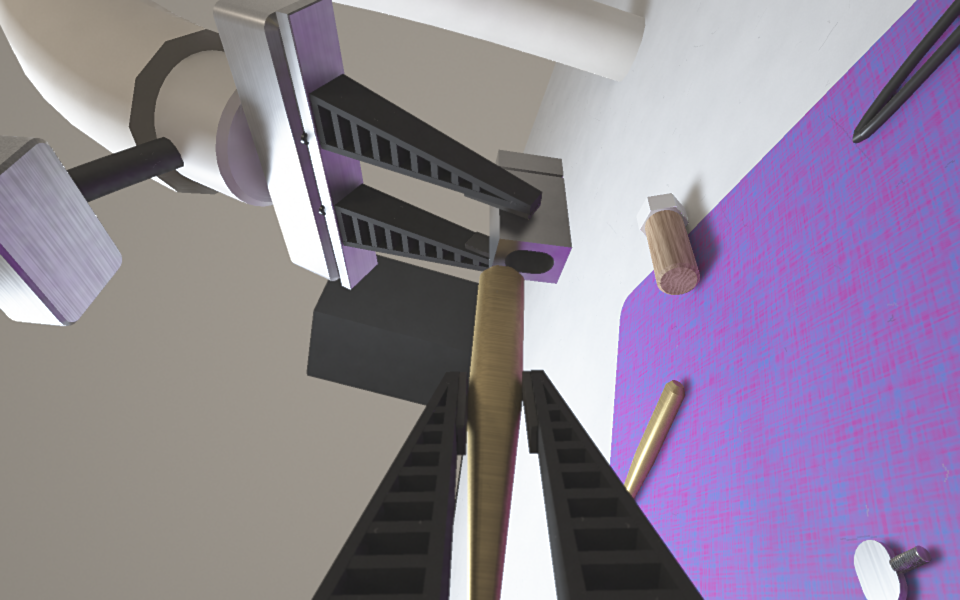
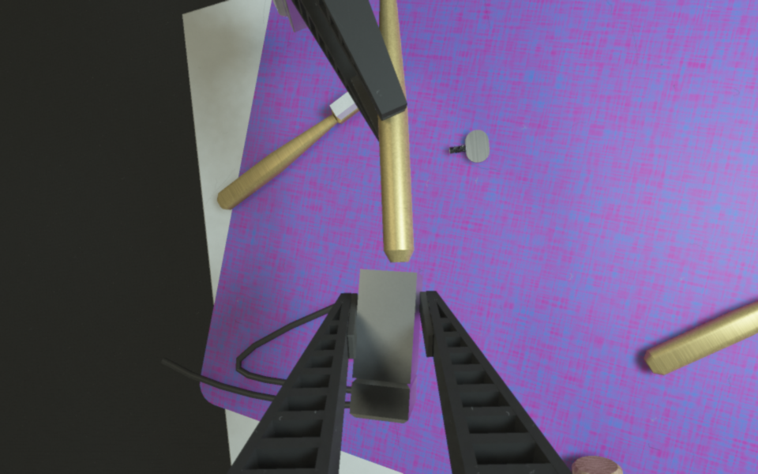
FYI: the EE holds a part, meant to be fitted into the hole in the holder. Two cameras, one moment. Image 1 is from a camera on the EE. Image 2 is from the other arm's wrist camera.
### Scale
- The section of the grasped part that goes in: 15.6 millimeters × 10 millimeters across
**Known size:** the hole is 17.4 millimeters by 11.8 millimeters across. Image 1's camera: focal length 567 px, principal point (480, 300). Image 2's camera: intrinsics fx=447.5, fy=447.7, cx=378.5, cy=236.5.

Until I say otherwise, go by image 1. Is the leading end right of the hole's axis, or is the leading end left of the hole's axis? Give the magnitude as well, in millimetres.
Left, 9.4 mm
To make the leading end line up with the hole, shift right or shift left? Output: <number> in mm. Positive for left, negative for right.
-9.4
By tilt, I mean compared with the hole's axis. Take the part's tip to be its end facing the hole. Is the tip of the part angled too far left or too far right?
Too far right
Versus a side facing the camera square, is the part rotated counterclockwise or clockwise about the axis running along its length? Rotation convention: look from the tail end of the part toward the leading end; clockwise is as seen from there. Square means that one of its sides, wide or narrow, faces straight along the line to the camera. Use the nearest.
Clockwise
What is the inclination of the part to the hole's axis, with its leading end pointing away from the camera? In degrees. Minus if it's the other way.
6.4
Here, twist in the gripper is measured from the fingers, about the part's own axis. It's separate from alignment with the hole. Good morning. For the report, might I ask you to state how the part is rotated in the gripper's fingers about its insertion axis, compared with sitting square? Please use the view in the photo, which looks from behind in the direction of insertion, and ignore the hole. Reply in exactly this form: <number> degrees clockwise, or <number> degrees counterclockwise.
9.9 degrees clockwise
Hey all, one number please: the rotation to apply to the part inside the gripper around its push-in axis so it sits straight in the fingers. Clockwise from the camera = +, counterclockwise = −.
-9.9°
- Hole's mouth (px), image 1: (529, 262)
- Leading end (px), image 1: (502, 272)
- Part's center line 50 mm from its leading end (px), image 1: (495, 391)
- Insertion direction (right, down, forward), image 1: [0.01, -0.79, 0.62]
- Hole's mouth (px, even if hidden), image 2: (393, 272)
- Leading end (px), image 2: (399, 262)
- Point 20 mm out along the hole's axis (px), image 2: (397, 218)
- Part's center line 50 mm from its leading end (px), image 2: (393, 119)
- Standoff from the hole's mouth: 3.3 mm
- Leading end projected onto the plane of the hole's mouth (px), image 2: (398, 271)
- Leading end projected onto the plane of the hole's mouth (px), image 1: (502, 265)
